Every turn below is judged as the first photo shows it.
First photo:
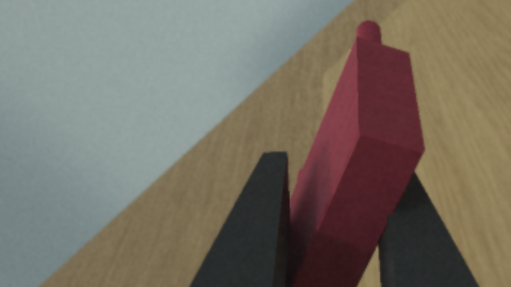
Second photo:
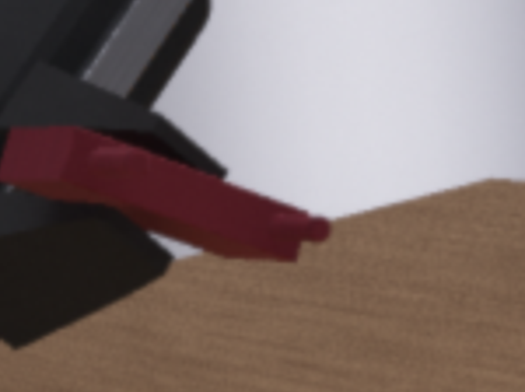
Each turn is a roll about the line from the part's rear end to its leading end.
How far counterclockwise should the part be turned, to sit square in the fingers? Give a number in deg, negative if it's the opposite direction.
19
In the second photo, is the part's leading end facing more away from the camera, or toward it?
Toward
